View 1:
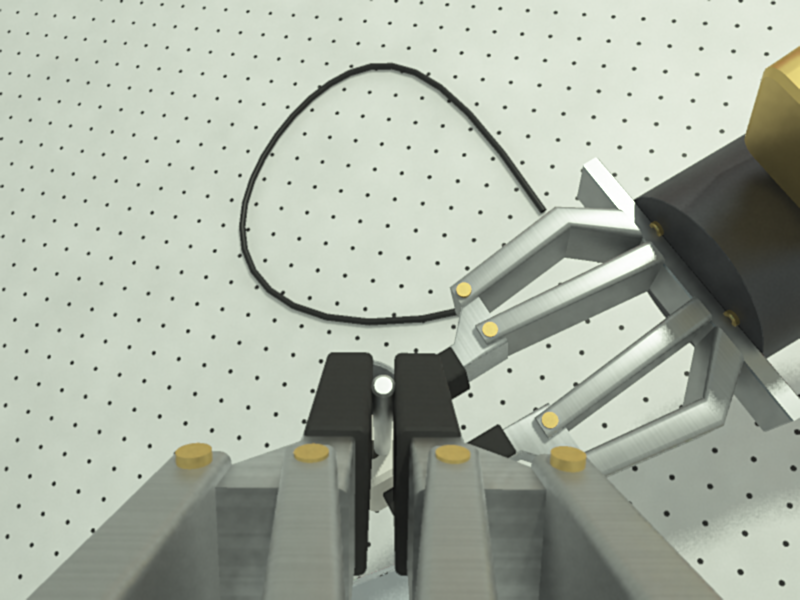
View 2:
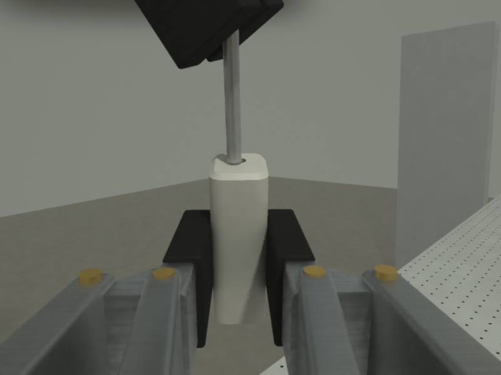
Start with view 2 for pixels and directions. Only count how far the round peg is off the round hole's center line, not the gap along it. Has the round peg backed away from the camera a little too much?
No
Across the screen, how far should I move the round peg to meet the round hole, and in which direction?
1.0 mm to the right
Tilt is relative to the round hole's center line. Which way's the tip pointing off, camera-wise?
Away from the camera.
